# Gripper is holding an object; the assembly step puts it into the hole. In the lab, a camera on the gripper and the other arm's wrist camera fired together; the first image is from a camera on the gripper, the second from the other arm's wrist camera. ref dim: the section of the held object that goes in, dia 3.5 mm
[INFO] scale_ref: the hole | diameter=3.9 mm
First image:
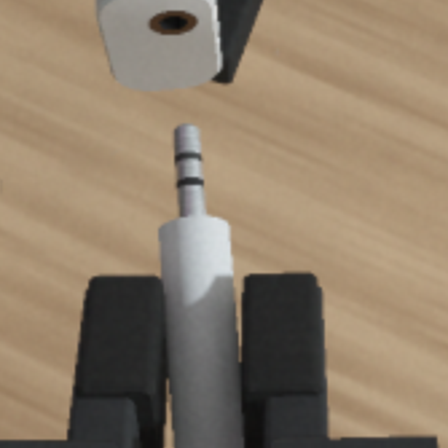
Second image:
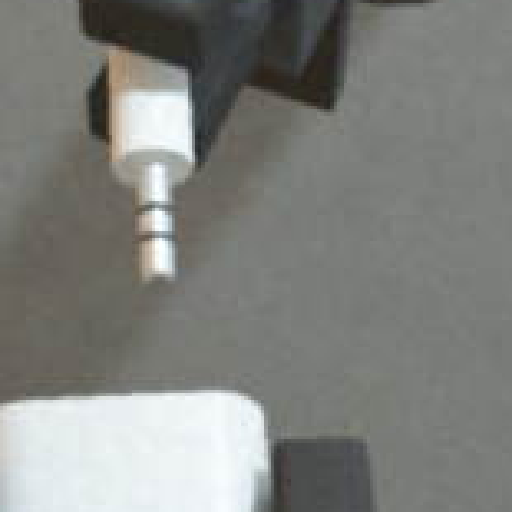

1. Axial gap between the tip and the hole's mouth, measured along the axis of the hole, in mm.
15.0 mm
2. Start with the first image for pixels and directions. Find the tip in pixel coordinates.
(185,127)
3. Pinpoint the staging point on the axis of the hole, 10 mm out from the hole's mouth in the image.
(177,89)
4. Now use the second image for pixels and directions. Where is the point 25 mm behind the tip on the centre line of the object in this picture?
(148,85)
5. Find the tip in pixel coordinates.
(158,281)
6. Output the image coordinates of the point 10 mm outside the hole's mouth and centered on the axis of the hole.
(170,326)
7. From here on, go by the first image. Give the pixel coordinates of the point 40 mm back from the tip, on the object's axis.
(209,432)
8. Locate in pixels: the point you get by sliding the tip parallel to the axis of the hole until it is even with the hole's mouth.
(178,26)
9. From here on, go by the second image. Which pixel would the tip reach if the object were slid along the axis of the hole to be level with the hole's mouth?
(165,412)
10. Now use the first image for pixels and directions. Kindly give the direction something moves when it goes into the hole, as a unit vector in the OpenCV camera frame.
[-0.09, -0.90, 0.42]
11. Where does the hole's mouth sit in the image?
(173,22)
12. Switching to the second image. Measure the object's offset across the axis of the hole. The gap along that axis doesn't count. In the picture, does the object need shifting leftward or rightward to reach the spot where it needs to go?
It needs shifting rightward.
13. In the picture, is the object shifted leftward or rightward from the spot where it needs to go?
It's shifted leftward.
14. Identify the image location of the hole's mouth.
(175,414)
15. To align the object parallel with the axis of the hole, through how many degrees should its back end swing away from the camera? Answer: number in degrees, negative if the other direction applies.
0
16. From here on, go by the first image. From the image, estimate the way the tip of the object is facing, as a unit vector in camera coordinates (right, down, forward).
[-0.09, -0.90, 0.43]
